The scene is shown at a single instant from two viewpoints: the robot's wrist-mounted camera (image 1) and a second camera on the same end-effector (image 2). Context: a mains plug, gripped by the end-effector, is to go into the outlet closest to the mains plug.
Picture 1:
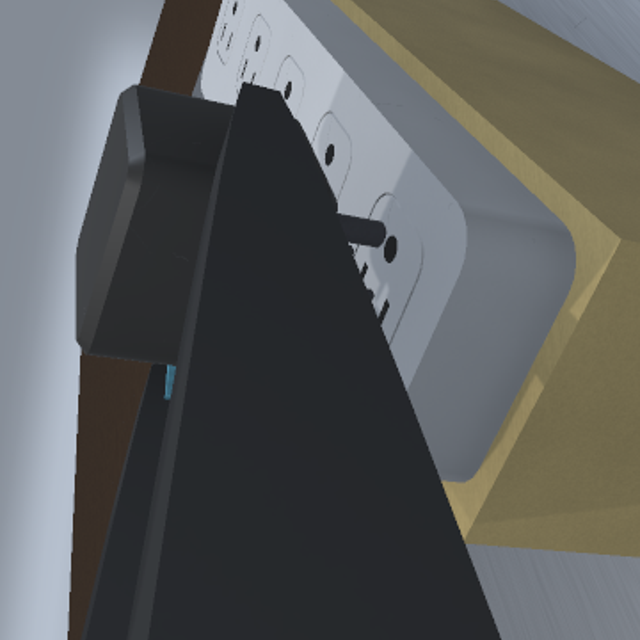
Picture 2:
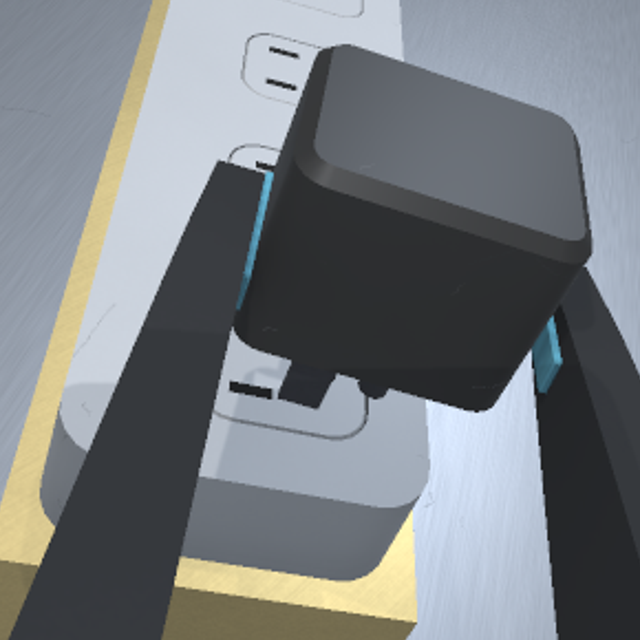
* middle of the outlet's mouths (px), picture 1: x=379, y=275
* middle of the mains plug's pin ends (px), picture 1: x=368, y=261
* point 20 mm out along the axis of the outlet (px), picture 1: x=282, y=259
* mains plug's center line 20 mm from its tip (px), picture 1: x=265, y=243
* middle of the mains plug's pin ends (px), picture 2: x=335, y=378
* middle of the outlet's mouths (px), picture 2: x=285, y=364
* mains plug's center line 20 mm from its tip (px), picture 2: x=378, y=291
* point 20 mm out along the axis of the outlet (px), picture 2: x=321, y=280
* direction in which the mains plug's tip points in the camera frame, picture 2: [-0.34, 0.75, 0.57]
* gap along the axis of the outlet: 7.1 mm
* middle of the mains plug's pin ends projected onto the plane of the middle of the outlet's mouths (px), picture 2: x=321, y=406
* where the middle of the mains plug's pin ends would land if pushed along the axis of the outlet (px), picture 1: x=404, y=267
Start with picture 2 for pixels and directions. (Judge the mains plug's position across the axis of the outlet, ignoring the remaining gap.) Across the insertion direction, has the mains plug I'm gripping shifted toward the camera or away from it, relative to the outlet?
It has shifted toward the camera.
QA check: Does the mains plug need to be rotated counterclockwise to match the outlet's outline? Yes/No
Yes
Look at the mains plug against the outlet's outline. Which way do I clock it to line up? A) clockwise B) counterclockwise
B
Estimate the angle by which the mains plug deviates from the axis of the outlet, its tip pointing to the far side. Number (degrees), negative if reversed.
0
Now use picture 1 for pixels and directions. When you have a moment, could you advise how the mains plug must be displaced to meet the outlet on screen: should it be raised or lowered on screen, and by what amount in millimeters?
Lowered, 2.2 mm
